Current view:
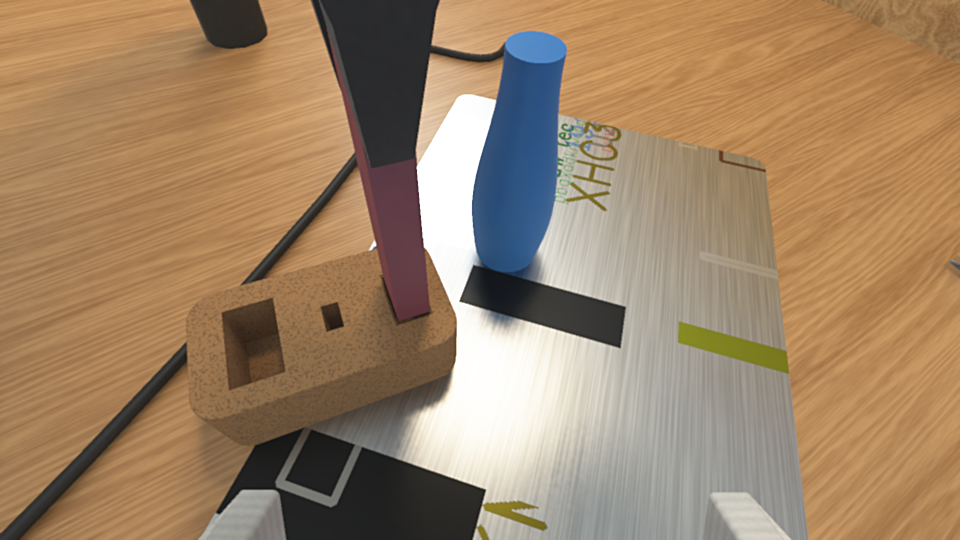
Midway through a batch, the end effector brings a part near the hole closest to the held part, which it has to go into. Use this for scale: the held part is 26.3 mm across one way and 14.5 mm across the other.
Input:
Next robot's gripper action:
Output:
It's lined up and straight, so slide it straight in.
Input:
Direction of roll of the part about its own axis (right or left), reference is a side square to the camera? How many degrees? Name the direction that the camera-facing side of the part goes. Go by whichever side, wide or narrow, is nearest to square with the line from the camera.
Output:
Right, 9°
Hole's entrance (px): (405, 294)
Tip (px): (405, 292)
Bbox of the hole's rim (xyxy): [381, 267, 430, 323]
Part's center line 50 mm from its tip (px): (393, 219)
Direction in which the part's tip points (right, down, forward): [-0.05, 0.58, 0.81]
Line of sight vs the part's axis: 33°
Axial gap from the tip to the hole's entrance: 1 mm
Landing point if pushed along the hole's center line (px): (406, 294)
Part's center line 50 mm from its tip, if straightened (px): (394, 218)
